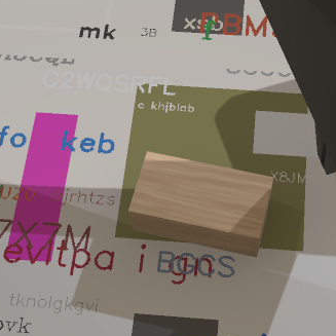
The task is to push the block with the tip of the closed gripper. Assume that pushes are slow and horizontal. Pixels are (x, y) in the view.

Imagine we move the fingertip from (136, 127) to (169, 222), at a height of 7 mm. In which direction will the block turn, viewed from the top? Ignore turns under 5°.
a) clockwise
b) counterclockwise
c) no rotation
b
